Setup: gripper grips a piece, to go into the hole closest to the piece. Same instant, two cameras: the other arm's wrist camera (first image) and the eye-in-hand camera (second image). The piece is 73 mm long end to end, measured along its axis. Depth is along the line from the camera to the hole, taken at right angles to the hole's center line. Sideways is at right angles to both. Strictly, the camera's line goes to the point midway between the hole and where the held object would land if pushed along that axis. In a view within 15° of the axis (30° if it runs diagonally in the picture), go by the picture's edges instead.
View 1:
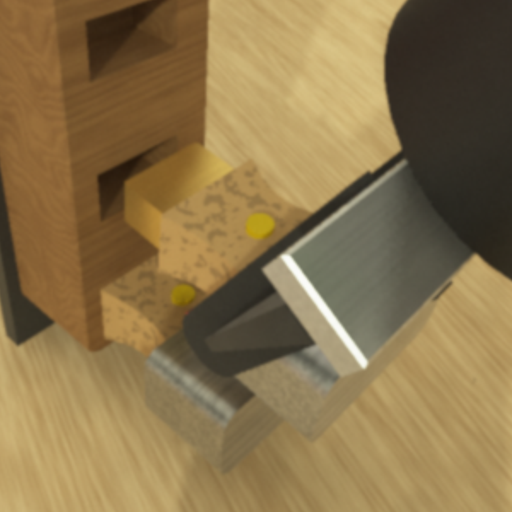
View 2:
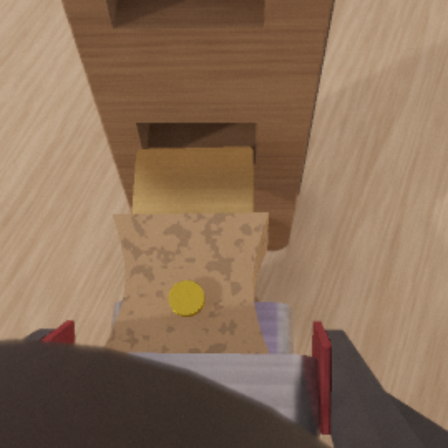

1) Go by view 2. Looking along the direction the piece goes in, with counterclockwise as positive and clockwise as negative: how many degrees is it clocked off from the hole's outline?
2°
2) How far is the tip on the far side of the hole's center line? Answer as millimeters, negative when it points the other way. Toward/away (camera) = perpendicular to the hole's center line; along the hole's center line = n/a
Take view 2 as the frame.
-3.6
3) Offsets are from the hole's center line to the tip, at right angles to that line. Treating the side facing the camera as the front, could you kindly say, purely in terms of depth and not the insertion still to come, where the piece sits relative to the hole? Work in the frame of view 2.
In front of it
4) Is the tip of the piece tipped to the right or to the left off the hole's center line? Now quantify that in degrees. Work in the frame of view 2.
1 degree left
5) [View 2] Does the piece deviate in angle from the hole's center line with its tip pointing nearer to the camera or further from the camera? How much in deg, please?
6 degrees nearer
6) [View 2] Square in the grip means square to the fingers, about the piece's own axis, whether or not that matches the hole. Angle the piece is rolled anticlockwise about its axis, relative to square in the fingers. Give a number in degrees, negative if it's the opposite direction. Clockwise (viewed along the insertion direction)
0
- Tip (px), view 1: (159, 179)
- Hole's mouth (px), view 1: (139, 177)
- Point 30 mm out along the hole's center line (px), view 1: (220, 230)
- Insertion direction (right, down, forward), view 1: [-0.75, -0.45, 0.49]
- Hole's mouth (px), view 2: (199, 144)
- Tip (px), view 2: (197, 162)
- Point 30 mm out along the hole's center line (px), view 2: (193, 259)
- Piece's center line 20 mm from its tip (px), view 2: (194, 246)
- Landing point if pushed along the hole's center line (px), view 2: (198, 134)
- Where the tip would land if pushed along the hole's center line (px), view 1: (139, 166)
